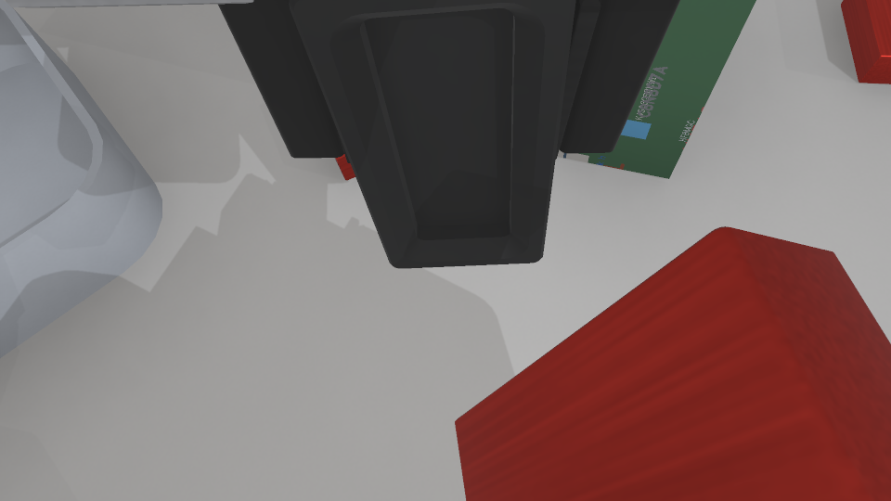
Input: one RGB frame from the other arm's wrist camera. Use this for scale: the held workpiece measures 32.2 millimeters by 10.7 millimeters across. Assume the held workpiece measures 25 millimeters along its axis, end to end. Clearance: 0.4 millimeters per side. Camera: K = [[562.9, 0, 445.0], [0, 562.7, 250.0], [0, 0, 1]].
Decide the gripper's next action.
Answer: Tilt the held workpiece's tail end 8 degrees to the left and 4 degrees away from the viewer, pivoting on its leading end. Turn it 32 degrees anticlockwise, as seen from its tail end. Move the held workpiece 11.7 mm to the left. Then guide it straight in.

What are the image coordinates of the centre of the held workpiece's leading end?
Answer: (604, 354)

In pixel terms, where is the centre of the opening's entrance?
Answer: (453, 172)

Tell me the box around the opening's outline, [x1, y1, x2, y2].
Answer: [354, 26, 517, 255]

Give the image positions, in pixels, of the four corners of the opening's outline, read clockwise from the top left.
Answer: (354, 38), (517, 26), (511, 250), (417, 255)

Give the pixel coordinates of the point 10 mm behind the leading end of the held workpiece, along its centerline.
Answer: (646, 490)

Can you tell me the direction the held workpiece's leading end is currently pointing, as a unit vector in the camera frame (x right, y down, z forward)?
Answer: [-0.14, -0.83, 0.55]

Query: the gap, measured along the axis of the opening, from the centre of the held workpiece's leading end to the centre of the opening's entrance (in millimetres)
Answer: 18.7 mm

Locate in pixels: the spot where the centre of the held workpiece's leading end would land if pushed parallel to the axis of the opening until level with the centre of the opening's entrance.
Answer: (577, 161)

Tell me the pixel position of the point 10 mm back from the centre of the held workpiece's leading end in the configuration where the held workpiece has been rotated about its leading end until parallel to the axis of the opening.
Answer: (623, 493)

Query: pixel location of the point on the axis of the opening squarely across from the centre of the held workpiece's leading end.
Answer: (455, 361)
